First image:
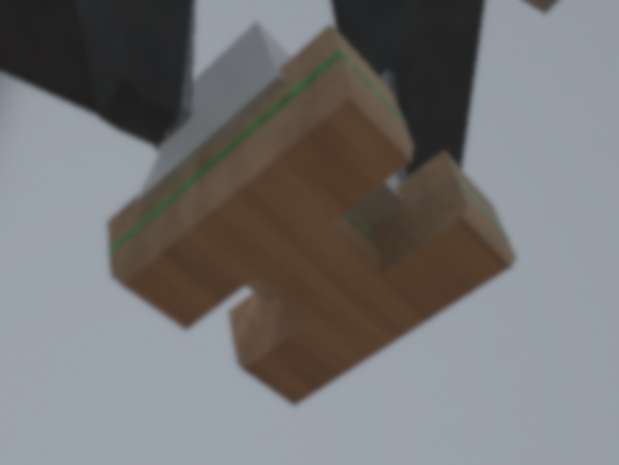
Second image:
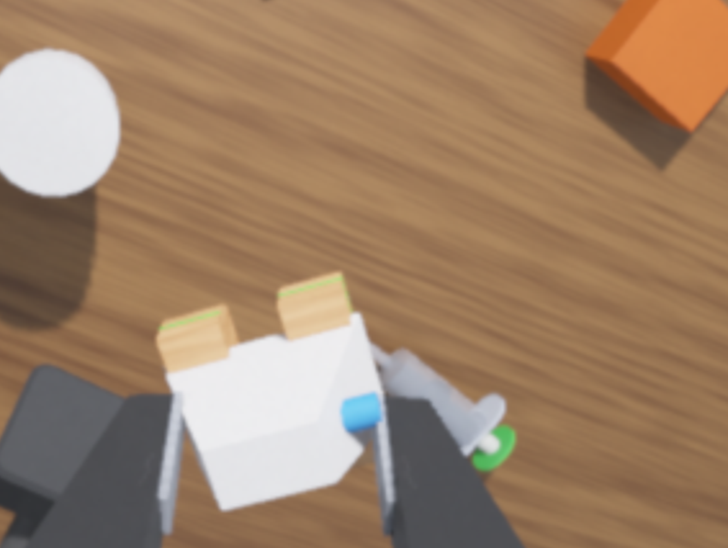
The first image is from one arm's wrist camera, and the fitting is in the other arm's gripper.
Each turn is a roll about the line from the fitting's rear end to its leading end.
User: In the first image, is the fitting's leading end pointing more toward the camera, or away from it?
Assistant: Toward
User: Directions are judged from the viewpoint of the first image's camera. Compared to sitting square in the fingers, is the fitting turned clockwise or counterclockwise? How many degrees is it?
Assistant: Clockwise, 18°
